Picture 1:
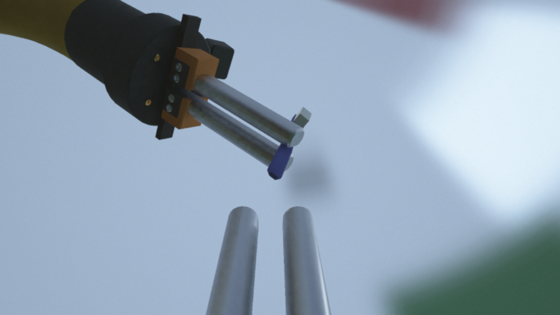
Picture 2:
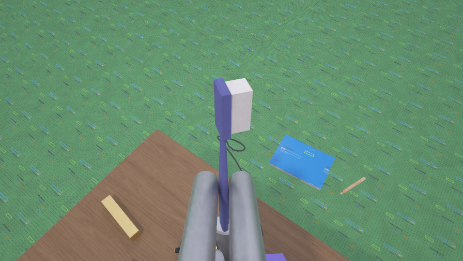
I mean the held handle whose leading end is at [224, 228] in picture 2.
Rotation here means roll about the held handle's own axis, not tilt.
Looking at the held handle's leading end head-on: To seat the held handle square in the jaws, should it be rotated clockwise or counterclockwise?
counterclockwise
